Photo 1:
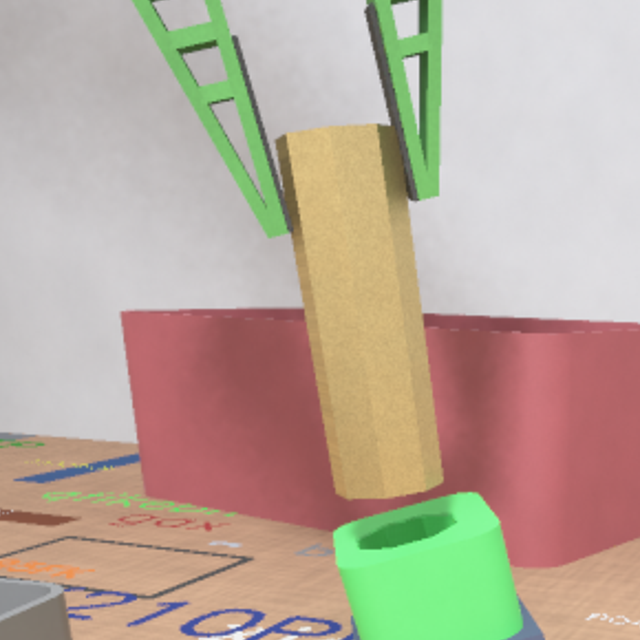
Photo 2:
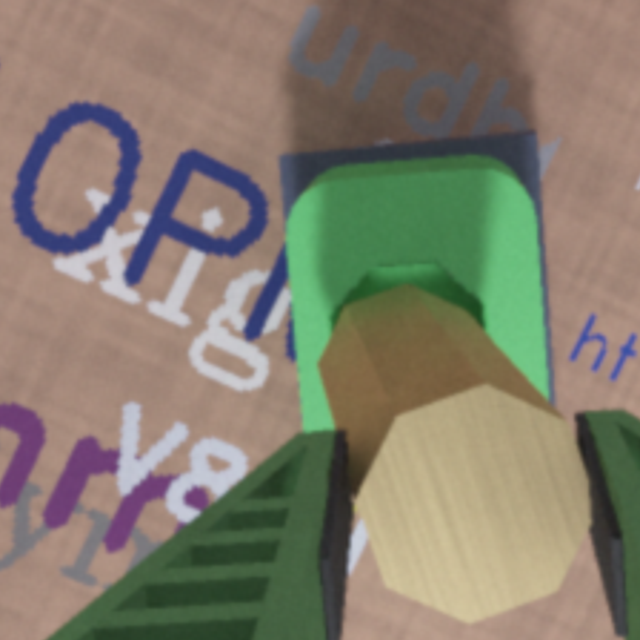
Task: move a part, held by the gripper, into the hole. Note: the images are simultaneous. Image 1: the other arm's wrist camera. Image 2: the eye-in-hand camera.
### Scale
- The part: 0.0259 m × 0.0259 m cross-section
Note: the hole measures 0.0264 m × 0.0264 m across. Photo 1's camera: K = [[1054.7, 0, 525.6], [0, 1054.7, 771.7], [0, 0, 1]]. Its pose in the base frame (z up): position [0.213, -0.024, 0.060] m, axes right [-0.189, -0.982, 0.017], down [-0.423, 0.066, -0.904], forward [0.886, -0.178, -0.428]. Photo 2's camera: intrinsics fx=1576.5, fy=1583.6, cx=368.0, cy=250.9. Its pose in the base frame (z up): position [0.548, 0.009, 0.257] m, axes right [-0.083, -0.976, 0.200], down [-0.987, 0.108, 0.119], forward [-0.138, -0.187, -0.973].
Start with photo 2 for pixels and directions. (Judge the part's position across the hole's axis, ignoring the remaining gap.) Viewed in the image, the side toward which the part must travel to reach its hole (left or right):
Right

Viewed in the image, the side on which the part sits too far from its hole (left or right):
Left

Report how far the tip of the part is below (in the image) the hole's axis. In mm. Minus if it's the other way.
1.8

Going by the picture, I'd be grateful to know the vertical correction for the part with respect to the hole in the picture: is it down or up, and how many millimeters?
Up, 1.8 mm

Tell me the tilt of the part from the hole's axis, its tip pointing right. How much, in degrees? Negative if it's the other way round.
-7
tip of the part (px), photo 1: [389, 487]
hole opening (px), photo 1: [406, 530]
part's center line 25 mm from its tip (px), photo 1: [374, 385]
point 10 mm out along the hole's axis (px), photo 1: [396, 493]
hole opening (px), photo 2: [409, 342]
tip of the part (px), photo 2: [402, 368]
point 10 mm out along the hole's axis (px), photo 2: [408, 354]
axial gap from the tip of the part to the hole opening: 12.3 mm
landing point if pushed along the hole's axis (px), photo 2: [403, 352]
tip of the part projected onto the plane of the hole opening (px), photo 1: [402, 533]
